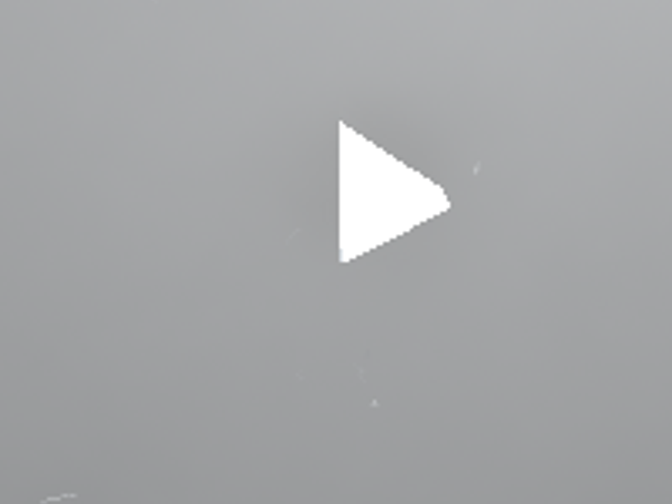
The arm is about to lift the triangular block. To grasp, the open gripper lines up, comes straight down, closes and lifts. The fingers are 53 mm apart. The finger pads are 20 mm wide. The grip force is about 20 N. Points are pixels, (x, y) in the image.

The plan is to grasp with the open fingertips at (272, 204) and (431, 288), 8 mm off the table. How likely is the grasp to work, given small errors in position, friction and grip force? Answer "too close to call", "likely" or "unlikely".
too close to call
